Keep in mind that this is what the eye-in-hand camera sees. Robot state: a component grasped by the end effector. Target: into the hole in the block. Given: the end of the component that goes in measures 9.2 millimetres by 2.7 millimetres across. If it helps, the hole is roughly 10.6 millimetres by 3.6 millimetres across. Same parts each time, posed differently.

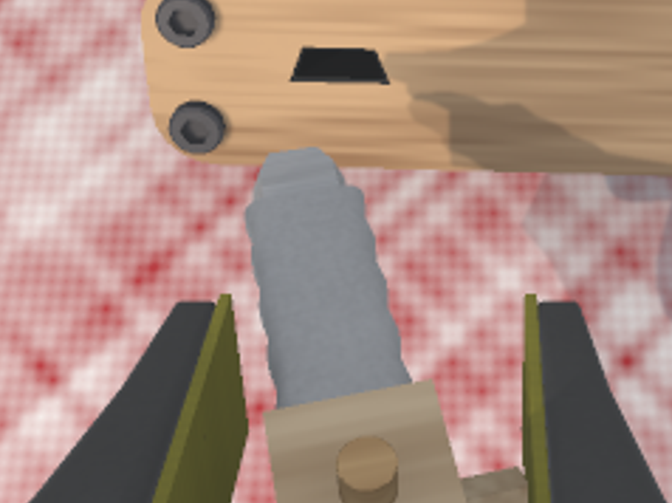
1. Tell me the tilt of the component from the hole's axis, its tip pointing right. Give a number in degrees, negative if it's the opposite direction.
-18
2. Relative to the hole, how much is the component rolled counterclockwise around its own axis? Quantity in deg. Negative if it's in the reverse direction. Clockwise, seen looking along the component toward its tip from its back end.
2
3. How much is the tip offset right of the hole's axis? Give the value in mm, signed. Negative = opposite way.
-2.3

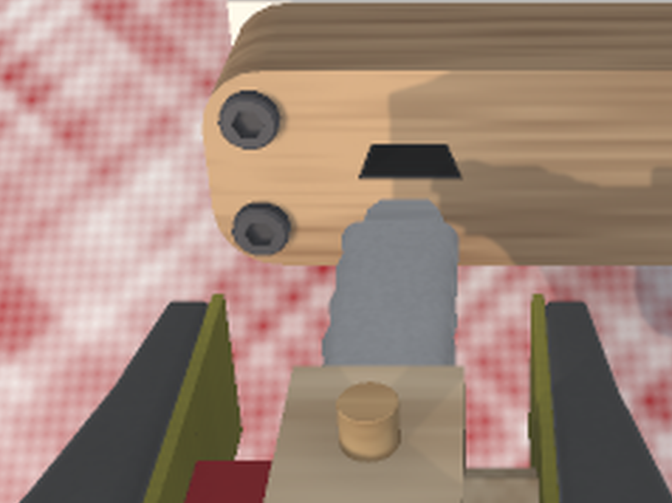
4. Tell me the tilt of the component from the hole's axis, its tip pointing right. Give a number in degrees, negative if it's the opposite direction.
0
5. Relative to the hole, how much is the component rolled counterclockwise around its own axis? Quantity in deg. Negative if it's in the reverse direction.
0
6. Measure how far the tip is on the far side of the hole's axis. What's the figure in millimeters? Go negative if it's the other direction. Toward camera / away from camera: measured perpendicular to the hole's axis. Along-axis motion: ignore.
0.0
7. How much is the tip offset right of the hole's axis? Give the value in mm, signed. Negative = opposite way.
0.0

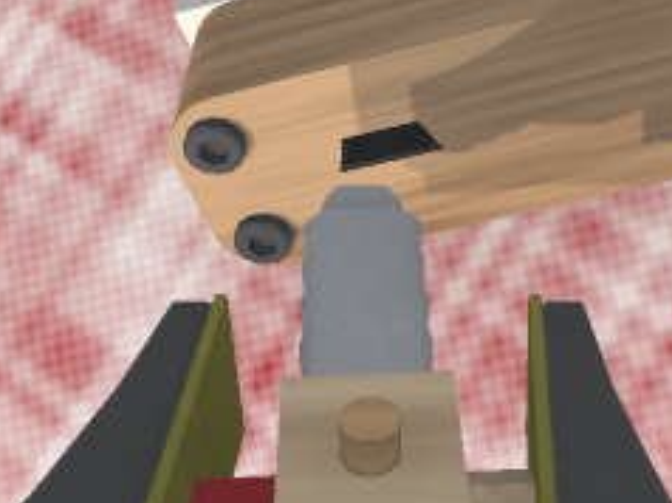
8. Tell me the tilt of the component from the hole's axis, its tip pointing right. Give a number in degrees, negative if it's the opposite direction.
-3
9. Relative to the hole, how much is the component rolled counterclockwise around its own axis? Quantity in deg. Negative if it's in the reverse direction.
-17
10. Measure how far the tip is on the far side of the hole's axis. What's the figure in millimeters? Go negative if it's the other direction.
0.9
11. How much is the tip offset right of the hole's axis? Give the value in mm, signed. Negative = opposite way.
-2.4

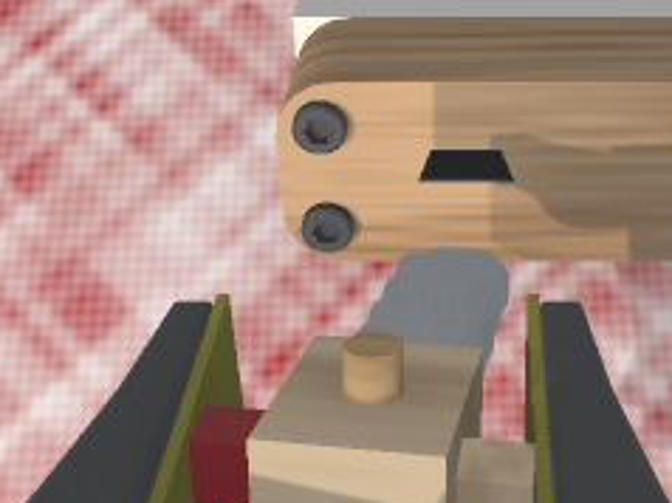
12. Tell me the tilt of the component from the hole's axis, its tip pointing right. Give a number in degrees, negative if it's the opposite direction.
9
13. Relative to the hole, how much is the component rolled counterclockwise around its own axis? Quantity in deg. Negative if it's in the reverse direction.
0
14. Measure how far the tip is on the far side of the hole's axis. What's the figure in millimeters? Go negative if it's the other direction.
-0.3
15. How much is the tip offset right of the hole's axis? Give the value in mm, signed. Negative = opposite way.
0.1

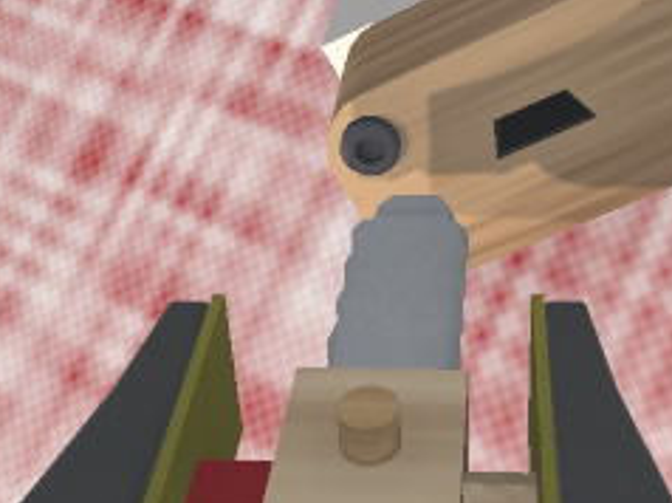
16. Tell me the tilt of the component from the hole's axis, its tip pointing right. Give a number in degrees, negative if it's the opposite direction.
2
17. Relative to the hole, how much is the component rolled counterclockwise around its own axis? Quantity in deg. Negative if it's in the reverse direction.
-26
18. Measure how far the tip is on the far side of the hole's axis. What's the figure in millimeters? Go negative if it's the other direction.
6.2
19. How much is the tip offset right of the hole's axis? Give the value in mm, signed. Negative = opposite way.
-12.8

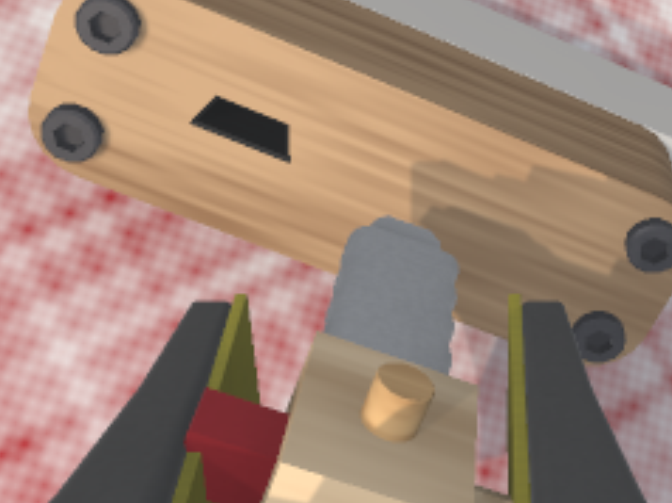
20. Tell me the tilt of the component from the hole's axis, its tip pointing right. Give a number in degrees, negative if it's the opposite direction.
2
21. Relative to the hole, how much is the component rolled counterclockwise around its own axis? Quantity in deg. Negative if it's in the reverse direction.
3
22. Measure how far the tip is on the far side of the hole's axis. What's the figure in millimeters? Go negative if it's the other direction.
1.9
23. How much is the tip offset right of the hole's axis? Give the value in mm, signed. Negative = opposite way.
19.3
